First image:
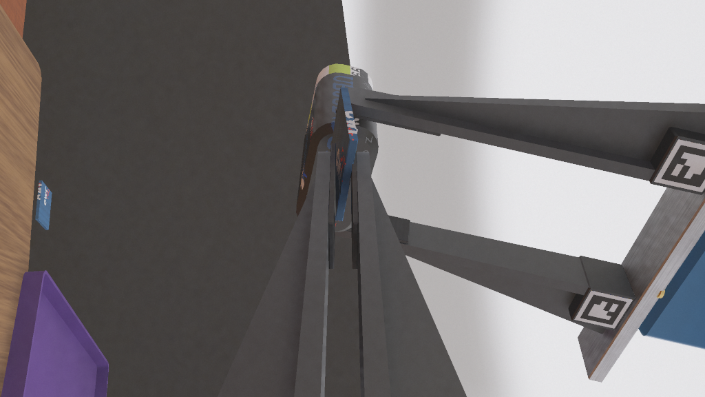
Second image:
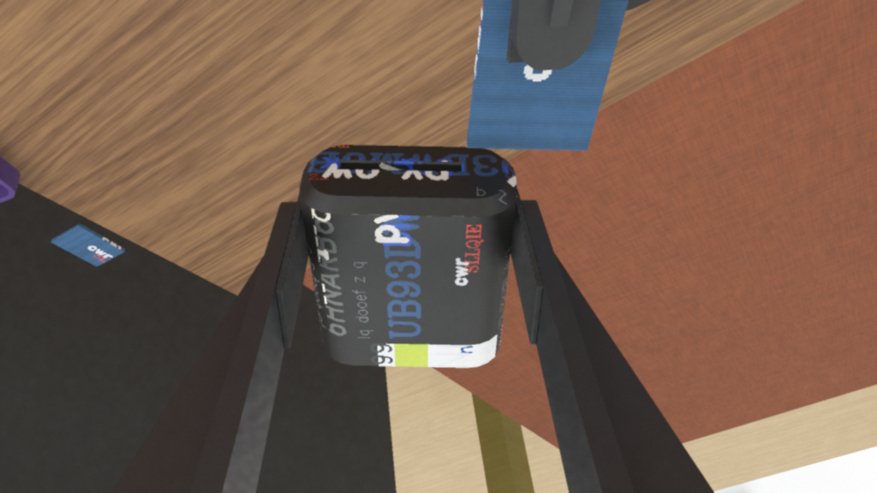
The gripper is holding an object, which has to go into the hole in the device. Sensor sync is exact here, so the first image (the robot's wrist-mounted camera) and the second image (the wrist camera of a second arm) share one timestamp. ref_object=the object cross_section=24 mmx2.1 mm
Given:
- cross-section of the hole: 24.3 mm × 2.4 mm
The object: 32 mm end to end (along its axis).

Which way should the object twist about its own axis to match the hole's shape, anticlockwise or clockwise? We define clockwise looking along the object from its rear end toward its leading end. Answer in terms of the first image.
Clockwise

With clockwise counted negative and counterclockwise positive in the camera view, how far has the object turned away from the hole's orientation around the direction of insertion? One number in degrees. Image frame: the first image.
+3.4°

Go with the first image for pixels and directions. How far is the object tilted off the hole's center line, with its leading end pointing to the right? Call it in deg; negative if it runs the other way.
-4.2

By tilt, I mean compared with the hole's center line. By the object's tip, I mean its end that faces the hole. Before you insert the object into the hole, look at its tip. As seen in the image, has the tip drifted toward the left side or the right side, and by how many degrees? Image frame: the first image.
The left side, 4.2 degrees
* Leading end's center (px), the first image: (337, 125)
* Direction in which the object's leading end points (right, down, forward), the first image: [-0.09, -0.55, 0.83]
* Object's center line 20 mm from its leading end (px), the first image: (342, 158)

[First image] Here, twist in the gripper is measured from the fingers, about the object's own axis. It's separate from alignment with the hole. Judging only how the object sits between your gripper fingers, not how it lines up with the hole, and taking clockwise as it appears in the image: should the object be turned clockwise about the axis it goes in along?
No

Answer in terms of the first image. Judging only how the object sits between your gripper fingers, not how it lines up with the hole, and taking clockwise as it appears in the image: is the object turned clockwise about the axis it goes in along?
Yes
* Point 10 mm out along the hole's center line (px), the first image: (329, 206)

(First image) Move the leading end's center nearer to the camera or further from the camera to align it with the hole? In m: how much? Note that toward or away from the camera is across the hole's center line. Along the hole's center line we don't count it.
Further, 0.0250 m
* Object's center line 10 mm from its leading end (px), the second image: (535, 104)

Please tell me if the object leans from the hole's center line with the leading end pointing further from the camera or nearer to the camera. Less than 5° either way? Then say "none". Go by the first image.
none

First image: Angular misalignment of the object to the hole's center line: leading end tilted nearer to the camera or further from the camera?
Further
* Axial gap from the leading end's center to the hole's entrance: 0.0032 m
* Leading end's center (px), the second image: (526, 146)
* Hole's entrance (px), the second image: (400, 165)
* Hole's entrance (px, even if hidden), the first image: (330, 188)
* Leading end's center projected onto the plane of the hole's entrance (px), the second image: (525, 160)
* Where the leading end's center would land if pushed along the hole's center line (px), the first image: (337, 120)
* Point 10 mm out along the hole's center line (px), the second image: (399, 122)

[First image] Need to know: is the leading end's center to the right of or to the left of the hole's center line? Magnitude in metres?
Right, 0.0018 m

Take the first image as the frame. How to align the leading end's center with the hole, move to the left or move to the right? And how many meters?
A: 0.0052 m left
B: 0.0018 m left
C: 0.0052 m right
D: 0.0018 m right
B

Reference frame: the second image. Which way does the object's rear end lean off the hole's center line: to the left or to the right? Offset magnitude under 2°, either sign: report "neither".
Right

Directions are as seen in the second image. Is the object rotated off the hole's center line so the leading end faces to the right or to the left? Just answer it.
Left
